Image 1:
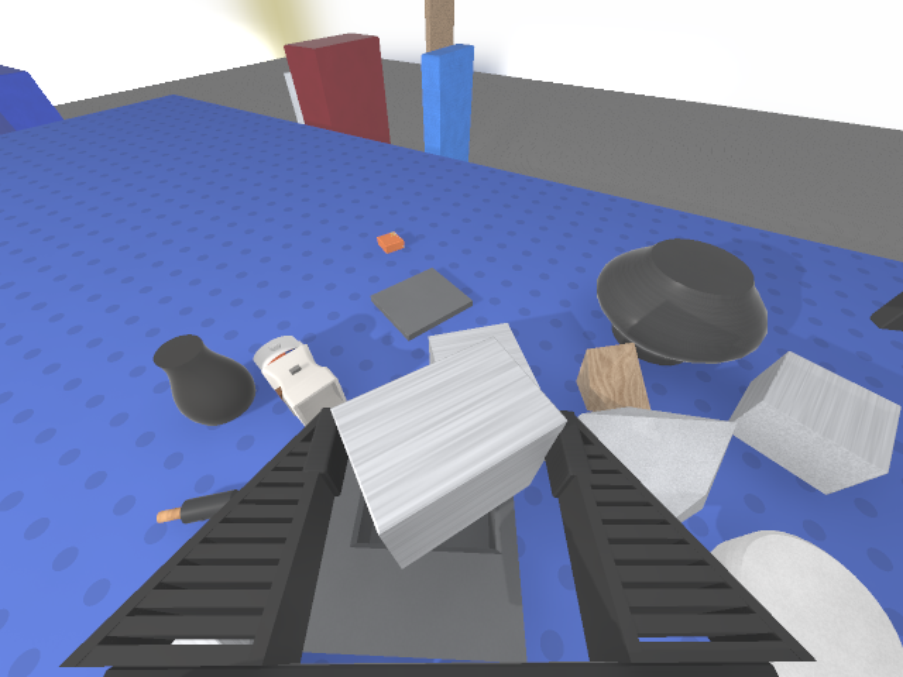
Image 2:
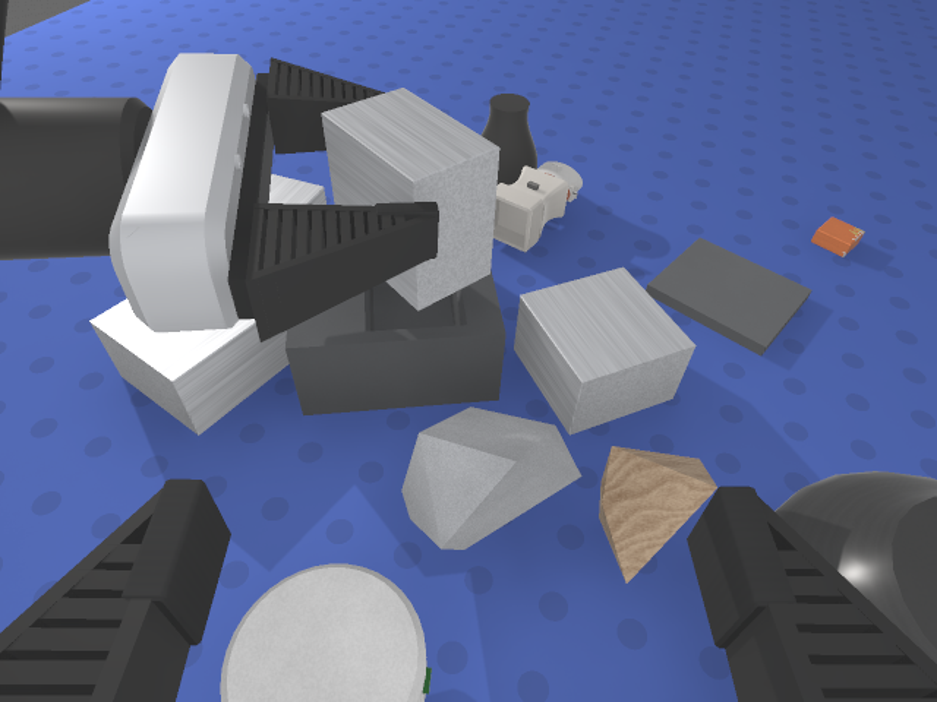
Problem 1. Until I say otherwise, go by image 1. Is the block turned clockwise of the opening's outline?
No.

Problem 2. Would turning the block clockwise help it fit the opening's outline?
Yes.

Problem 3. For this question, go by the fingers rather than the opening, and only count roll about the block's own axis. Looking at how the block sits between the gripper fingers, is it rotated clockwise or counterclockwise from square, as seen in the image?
Counterclockwise

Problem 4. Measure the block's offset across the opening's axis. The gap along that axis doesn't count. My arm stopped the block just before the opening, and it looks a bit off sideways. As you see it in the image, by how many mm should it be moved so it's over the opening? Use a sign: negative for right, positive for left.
+7.5 mm
